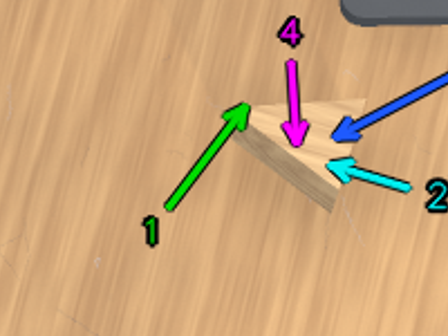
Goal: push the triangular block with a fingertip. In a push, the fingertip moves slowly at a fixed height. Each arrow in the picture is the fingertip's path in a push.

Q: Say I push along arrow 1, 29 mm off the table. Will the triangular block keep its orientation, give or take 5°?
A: No
